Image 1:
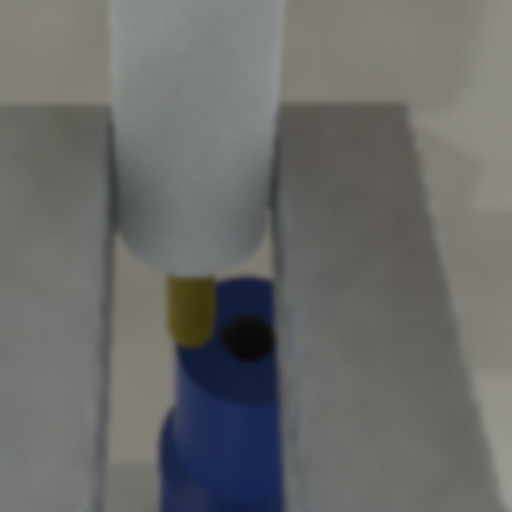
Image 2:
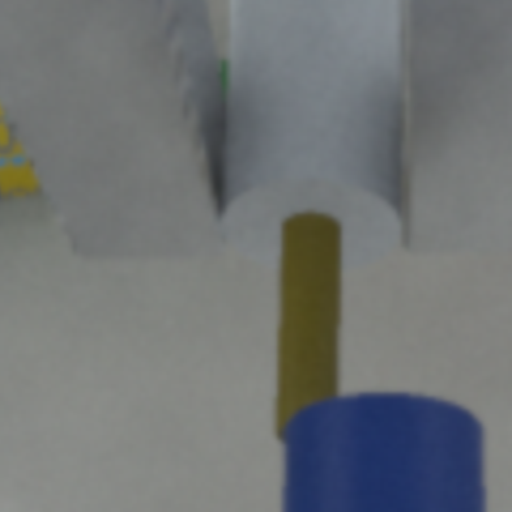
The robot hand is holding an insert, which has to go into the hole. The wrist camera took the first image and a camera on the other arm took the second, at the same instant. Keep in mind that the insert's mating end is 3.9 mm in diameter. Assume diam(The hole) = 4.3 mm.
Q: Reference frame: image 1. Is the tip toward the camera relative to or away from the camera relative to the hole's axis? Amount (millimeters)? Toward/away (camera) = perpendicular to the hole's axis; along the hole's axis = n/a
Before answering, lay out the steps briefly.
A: Image 1: tip at (190, 328), hole at (248, 338)
Image 2: tip at (306, 436), hole at (384, 434)
Let g be the gap along the axis, d the offset away from image 1's camera, and s the offset to the right in image 1
s ≈ -4.8 mm
In image 1 it looks 0.5 mm out along the axis: 0.54 g + 0.84 d + 0.03 s = 0.5
In image 2 it looks -0.2 mm out along the axis: 0.92 g - 0.39 d + 0.02 s = -0.2
Solving: g = 0.2 mm, d = 0.7 mm
Final answer: Away, 0.7 mm
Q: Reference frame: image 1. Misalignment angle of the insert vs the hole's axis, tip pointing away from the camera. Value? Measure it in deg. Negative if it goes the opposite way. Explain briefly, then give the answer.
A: If it were straight, the insert would be seen about 33° from end-on
It's seen about 35° from end-on
Its rear end leans 35 - 33 = 2° away from the camera, so its tip points toward the camera
Final answer: -2
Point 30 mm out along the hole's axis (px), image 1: (261, 90)
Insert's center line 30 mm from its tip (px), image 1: (195, 71)
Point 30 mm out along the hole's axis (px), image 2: (384, 11)
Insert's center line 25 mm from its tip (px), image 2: (315, 89)
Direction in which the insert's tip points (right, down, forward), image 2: [-0.01, 0.95, -0.32]
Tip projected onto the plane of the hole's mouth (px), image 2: (306, 439)
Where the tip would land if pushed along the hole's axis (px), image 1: (190, 329)
